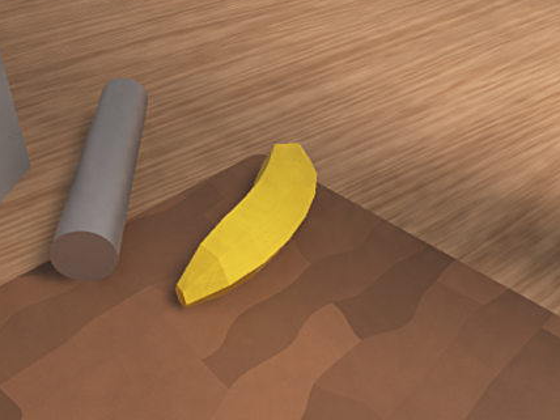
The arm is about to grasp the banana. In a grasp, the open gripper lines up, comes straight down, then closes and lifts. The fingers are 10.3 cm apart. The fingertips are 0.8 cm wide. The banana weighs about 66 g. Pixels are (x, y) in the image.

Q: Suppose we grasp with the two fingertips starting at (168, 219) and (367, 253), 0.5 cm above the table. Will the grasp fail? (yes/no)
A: no
